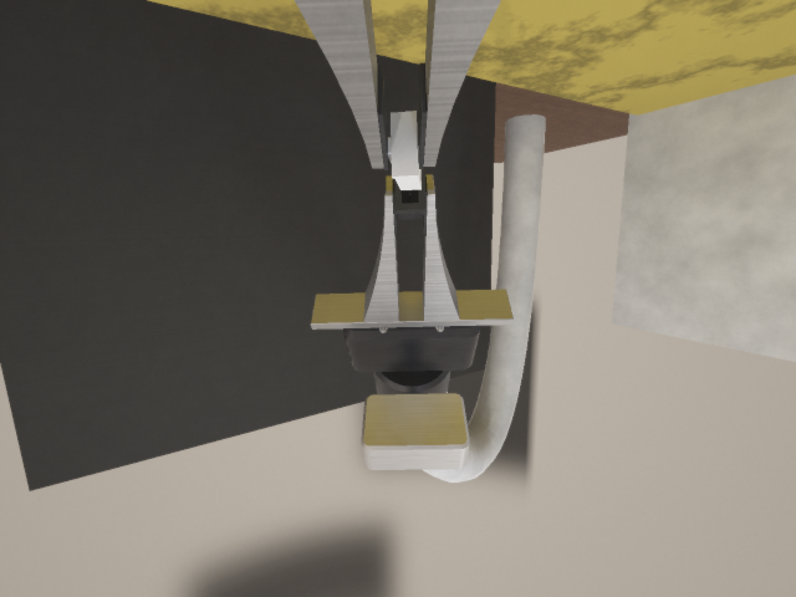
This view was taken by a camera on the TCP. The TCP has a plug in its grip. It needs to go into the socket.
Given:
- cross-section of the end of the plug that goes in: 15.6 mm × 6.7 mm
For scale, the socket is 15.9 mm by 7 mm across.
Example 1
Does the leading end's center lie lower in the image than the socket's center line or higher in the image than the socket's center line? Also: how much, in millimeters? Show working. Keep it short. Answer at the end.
Leading end at (410, 165), socket at (409, 183)
Gap along the axis ≈ 29.1 mm
Pushed straight in, it lands at (409, 188)
Its miss has a component of 5.0 px down in the image
Scale that way ≈ 2.52 px/mm
Offset = 5.0 / 2.52 = 2.0 mm
=> lower, 2.0 mm

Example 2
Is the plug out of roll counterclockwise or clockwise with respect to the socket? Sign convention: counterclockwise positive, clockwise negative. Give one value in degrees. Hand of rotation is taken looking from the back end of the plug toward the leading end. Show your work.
Across its leading end, its midline runs from (400, 166) to (421, 165)
Matched to the socket, that would run from (400, 166) to (421, 165)
So it's rolled about 0°
=> 0

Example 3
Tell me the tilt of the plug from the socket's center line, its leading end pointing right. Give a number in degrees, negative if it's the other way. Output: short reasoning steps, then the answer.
Leading end at (410, 165)
10 mm back along its center line: (407, 155)
If it were straight, that would be at (411, 155)
The difference has a component of 3.4 px left
At about 3.37 px/mm, that's 3.4 / 3.37 = 1.0 mm
Its back end leans asin(1.0 / 10) = 6° that way, so its leading end points right
=> 6

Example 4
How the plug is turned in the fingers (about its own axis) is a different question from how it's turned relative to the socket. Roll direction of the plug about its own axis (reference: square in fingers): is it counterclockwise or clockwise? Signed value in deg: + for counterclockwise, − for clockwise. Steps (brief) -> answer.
Across its leading end, its midline runs from (400, 166) to (421, 165)
Square in the fingers, that would run from (400, 166) to (421, 165)
So it's rolled about 0°
=> 0

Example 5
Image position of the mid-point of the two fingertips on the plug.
(403, 148)

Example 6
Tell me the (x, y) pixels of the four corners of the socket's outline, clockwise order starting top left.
(400, 163), (418, 162), (419, 202), (401, 203)

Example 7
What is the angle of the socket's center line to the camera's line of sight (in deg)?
14°

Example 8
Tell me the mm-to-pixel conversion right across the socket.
2.5

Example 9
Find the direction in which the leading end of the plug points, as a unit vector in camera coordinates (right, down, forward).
[0.12, -0.05, 0.99]

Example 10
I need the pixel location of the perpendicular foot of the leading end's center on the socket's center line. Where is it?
(410, 159)

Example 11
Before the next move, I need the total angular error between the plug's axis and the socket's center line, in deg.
6°
